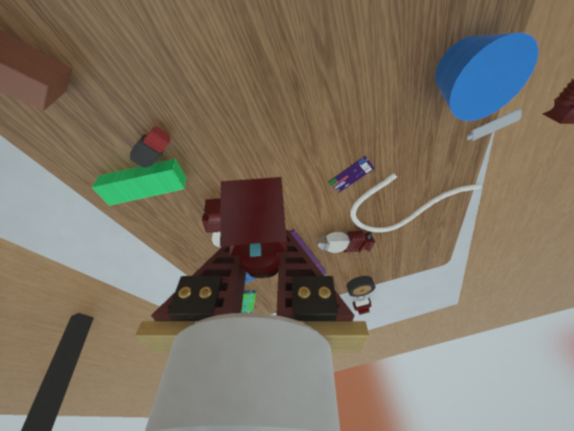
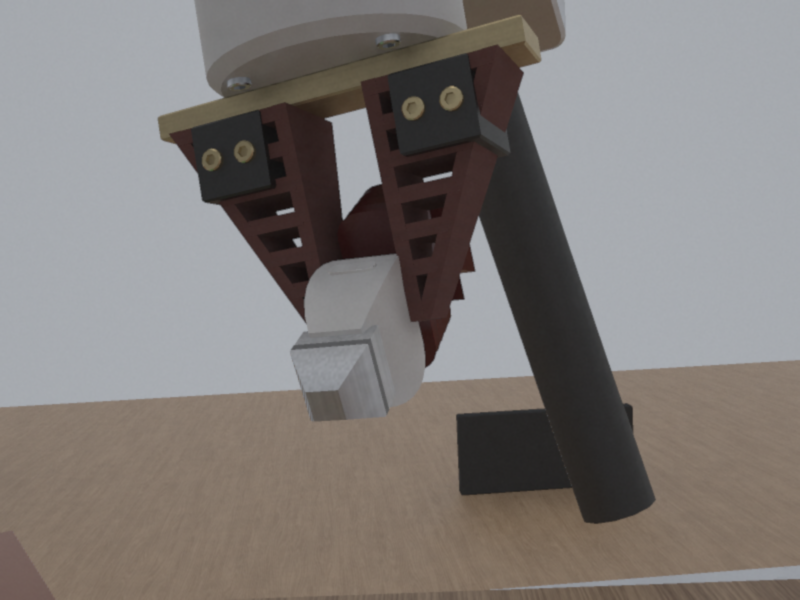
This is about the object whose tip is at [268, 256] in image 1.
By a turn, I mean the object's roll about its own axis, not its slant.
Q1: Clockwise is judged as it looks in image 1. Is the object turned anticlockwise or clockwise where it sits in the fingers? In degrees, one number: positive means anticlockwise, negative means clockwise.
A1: +4.8
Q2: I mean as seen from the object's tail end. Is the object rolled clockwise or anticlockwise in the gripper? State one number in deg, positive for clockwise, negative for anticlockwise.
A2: -4.8
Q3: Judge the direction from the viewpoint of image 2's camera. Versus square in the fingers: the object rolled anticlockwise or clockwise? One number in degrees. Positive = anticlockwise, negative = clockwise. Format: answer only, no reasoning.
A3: -4.8
